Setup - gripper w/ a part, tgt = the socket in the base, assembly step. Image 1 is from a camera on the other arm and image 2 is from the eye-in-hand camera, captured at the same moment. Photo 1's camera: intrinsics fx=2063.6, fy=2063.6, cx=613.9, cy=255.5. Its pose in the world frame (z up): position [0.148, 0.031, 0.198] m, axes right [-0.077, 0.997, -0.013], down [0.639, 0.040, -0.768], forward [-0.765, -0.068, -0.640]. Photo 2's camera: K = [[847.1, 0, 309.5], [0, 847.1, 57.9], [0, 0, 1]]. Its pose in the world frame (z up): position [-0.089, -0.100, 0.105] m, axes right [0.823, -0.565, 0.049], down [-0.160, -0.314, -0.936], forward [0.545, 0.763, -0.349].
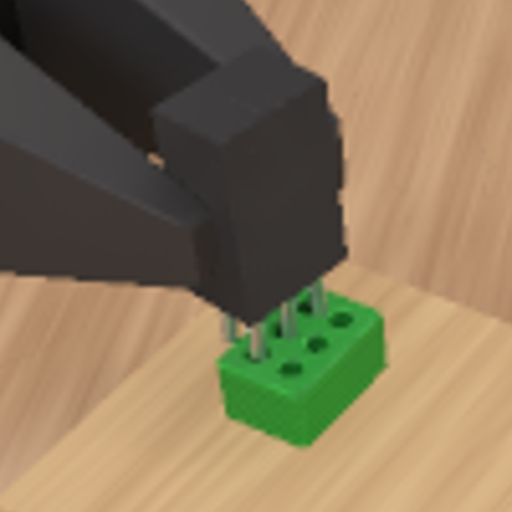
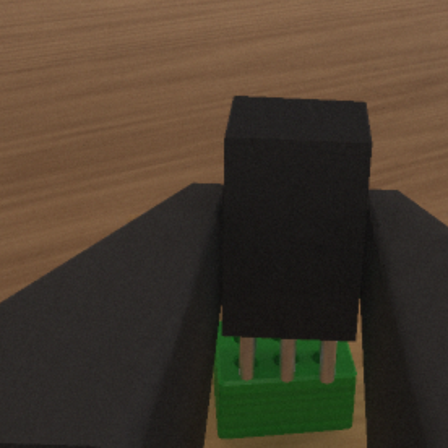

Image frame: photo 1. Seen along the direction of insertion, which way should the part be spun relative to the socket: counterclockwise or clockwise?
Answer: It should be spun counterclockwise.

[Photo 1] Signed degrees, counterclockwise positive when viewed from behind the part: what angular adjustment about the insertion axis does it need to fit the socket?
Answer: +9

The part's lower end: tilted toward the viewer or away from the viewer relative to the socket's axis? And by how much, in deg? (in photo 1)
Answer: 0°

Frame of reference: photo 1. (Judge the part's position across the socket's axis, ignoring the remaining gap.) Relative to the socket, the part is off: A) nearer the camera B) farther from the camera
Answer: B

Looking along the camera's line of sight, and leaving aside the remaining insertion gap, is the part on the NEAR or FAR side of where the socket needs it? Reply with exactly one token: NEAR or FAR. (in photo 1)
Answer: FAR

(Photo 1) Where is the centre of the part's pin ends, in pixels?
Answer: [275, 325]

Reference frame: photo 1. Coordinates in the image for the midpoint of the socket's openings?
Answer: [299, 335]

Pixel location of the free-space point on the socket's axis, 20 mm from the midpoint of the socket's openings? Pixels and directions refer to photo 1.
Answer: [280, 207]

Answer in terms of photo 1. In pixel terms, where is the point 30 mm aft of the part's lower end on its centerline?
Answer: [244, 128]

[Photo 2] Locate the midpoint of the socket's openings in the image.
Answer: [283, 345]

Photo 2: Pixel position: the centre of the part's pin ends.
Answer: [287, 362]

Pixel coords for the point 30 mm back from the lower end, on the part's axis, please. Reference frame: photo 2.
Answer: [297, 156]

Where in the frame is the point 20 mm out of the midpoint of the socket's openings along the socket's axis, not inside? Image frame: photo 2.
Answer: [289, 215]

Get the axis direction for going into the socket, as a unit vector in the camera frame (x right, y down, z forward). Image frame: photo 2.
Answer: [-0.05, 0.94, 0.35]

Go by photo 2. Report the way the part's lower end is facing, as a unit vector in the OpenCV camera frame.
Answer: [-0.05, 0.94, 0.35]

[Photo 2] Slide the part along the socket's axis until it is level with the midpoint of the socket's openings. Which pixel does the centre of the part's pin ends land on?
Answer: [287, 363]

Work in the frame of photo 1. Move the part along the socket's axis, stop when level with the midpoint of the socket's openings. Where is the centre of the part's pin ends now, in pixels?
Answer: [275, 326]
